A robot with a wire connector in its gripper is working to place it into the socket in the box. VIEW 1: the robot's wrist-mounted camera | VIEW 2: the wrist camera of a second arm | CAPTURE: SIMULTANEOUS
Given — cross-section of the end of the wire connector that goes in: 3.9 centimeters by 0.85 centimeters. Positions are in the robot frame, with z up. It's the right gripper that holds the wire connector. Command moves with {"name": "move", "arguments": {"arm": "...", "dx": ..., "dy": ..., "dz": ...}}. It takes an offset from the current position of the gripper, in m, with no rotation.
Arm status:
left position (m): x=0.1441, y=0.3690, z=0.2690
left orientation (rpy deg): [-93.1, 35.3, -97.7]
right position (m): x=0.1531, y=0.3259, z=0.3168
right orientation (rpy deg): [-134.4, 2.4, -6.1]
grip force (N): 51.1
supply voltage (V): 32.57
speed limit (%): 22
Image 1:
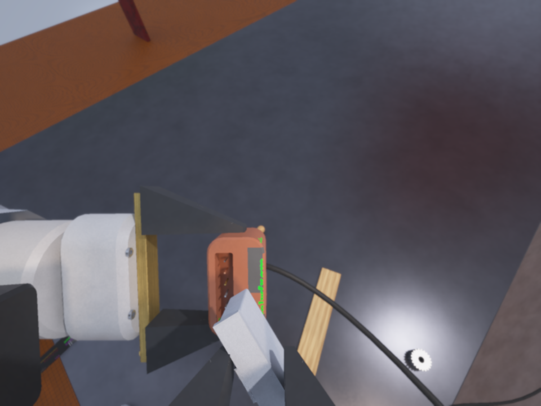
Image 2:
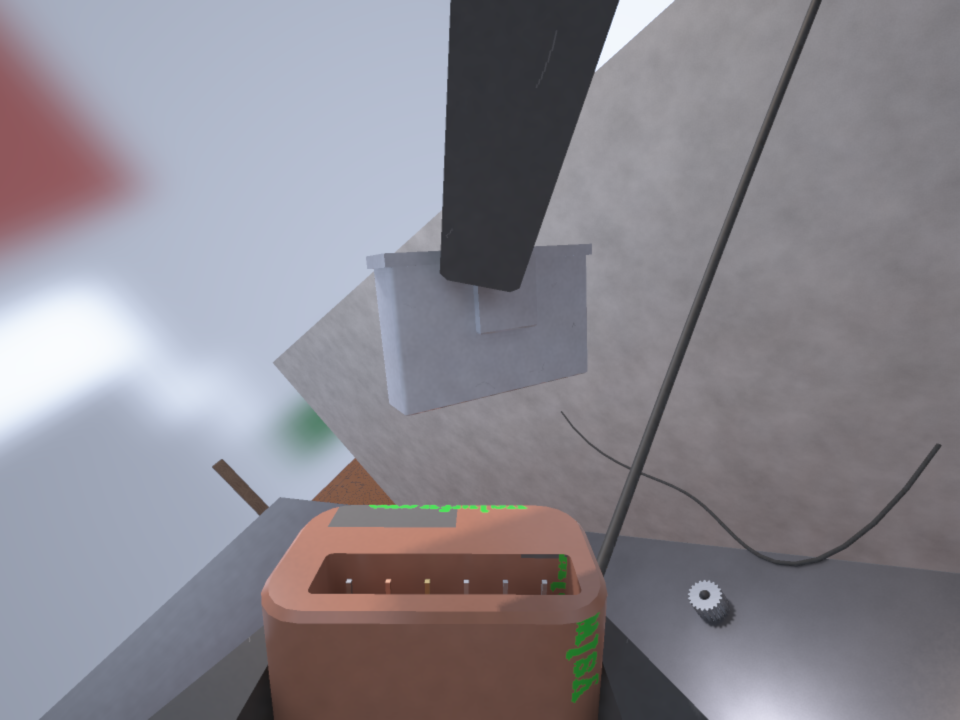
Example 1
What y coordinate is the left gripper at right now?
0.3690 m

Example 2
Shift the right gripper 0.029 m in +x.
{"name": "move", "arguments": {"arm": "right", "dx": 0.0290, "dy": 0.0000, "dz": 0.0000}}
